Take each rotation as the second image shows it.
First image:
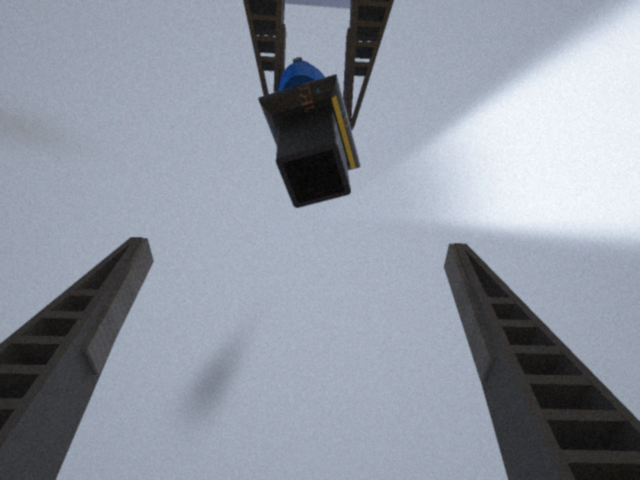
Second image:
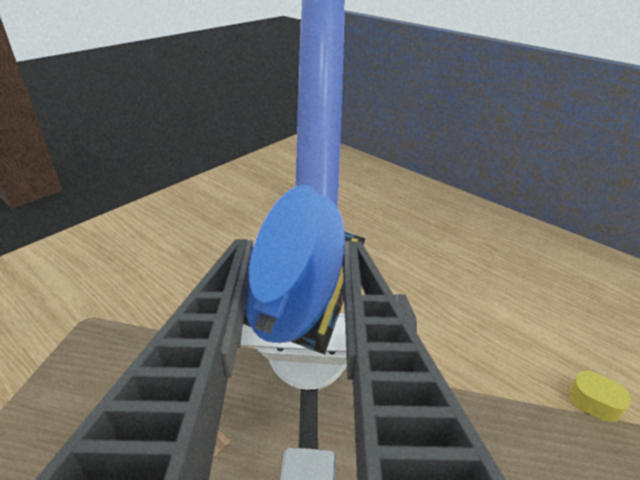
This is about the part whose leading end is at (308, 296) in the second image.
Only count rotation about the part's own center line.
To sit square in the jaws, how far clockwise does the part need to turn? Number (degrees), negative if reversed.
-19
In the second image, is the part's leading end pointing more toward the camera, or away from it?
away
